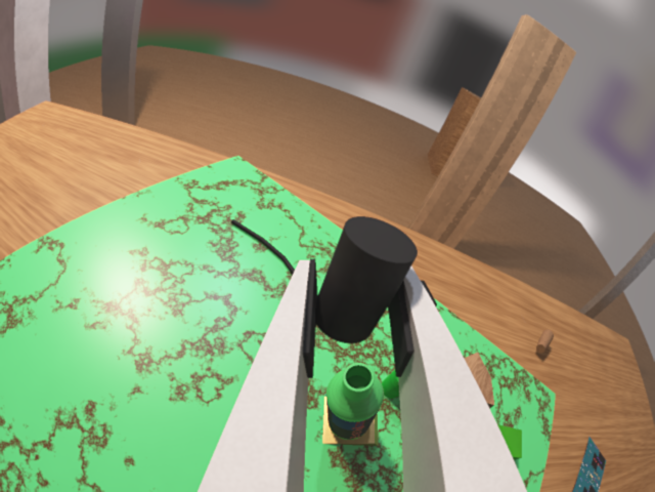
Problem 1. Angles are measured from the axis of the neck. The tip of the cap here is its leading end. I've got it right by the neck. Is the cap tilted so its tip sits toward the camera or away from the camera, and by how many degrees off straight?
Tip toward the camera, 12°
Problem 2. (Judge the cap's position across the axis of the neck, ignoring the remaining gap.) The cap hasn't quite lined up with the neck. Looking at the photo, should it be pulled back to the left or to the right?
It should be pulled back to the right.
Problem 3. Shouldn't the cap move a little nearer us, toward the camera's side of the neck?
No
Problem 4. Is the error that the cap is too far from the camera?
No
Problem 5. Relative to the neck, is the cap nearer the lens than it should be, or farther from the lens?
Nearer
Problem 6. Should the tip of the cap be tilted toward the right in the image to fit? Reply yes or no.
yes
